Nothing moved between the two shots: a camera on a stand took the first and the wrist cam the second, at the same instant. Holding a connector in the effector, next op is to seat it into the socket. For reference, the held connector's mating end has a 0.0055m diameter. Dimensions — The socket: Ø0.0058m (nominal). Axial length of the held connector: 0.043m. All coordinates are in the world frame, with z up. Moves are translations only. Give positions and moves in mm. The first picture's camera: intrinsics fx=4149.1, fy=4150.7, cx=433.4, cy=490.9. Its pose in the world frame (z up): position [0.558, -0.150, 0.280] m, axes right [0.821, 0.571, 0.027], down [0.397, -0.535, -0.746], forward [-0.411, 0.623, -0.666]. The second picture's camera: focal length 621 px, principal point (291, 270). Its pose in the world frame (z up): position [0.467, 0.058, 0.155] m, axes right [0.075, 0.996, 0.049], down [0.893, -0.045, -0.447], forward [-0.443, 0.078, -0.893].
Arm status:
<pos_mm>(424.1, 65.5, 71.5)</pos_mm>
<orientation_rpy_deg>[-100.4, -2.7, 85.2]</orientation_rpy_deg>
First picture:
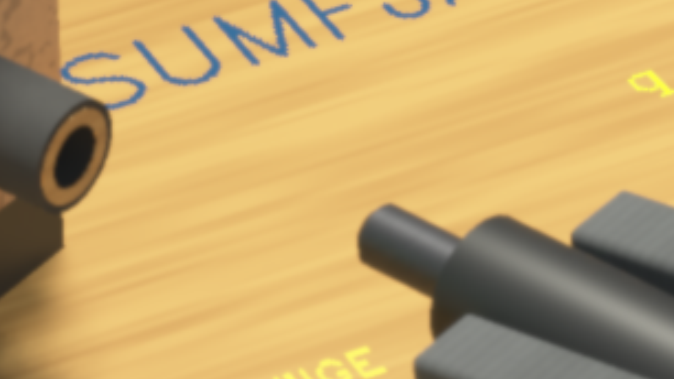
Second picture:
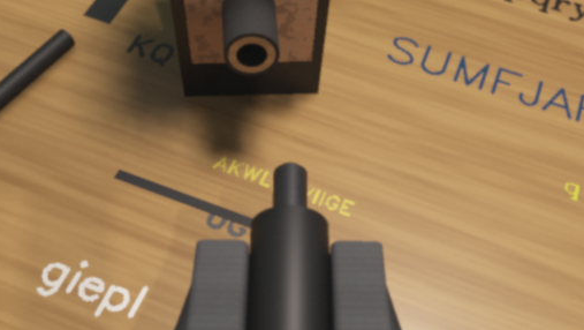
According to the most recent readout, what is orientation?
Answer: [-100.4, -2.7, 85.2]
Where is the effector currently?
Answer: (424.1, 65.5, 71.5)
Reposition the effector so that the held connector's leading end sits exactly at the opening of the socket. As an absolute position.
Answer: (397.4, 60.5, 69.8)
